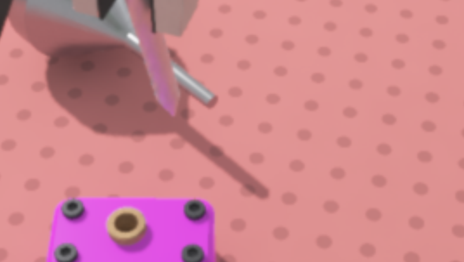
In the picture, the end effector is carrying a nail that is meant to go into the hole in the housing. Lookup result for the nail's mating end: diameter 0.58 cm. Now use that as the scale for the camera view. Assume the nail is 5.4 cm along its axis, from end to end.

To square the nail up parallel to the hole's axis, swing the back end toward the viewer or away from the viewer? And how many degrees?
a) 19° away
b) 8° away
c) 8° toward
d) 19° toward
b

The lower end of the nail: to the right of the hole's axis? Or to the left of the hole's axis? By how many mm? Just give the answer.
Right, 15.8 mm

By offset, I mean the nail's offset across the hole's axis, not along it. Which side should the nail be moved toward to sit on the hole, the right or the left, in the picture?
left

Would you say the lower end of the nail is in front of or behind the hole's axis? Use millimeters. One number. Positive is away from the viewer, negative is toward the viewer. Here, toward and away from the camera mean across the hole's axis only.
10.1

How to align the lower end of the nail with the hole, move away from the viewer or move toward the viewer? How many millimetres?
Toward, 10.1 mm

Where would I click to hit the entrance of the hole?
(126, 222)

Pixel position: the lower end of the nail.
(173, 114)

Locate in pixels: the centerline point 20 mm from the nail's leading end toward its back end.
(159, 68)

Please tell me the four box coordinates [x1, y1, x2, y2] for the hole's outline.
[113, 212, 138, 232]

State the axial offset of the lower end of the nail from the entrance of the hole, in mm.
29.7 mm

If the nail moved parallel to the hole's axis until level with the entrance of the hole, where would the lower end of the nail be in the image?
(179, 185)
